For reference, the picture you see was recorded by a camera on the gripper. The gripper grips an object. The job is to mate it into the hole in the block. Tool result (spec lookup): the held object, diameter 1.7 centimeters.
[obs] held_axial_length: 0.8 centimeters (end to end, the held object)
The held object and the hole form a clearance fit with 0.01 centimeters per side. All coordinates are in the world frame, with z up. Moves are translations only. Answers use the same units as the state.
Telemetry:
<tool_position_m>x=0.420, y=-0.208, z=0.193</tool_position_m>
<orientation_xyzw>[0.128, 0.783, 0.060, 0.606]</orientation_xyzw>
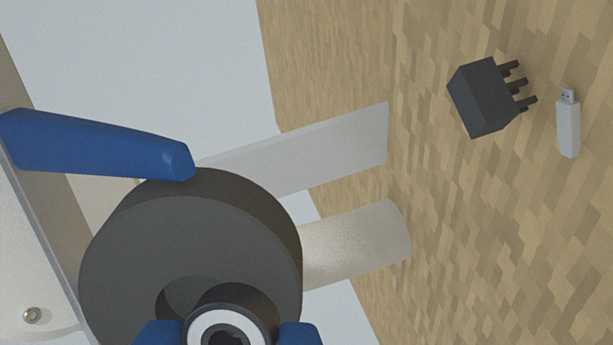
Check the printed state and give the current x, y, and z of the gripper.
x=0.420, y=-0.208, z=0.193
